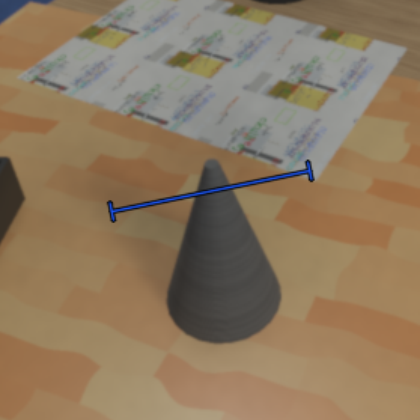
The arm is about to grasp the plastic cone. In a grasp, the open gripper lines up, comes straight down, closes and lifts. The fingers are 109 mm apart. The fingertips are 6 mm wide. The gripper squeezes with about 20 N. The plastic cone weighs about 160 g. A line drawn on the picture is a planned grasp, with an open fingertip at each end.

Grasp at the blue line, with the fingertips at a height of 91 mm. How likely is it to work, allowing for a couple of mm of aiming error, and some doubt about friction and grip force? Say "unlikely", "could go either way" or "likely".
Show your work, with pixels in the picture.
Open fingertips: [111, 211] and [309, 170]
Way in: clear.
The fingers overlap it by 20 mm from their tips.
Width at the pads: 18 mm
Once gripped, the pads press on it about 15° from head-on.
Weight: about 160 g
Center of mass: [221, 263], 1 mm horizontally from the middle of where it's gripped
The pads can hold that.
Answer: likely
